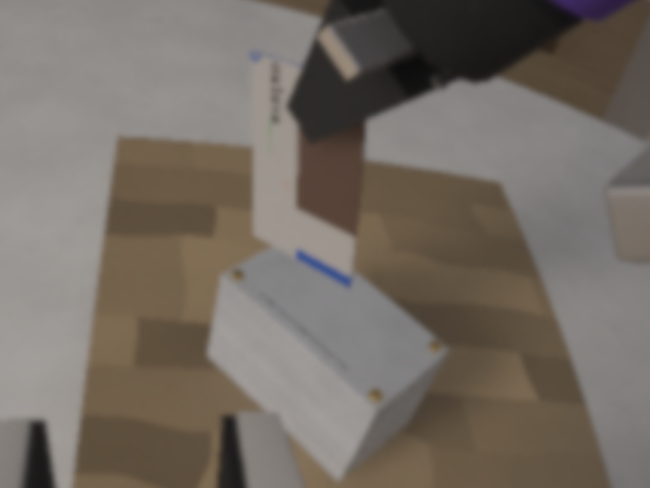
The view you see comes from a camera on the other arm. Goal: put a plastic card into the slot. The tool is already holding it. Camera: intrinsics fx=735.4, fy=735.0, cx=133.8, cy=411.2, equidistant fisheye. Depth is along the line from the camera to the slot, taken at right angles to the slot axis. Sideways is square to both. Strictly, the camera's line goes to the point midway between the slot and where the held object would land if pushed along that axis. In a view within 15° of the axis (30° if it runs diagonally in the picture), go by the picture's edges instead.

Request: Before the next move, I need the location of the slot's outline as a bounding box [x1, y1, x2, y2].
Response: [260, 293, 347, 369]

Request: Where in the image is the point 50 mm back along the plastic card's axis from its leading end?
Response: (304, 154)

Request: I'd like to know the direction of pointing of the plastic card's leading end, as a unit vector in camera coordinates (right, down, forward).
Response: [0.10, 0.68, 0.73]

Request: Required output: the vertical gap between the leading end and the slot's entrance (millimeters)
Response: 34 mm

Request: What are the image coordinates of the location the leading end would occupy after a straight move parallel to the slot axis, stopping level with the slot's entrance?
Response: (285, 313)

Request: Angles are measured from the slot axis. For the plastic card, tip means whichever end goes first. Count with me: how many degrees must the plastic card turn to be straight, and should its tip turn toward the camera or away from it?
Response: 6 degrees, away from the camera.

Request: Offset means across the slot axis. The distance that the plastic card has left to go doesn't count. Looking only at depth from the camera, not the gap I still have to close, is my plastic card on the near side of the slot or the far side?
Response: It's on the far side.

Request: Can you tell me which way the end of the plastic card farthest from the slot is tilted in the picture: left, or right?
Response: Left

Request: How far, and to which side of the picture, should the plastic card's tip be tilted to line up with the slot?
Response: 10° to the left
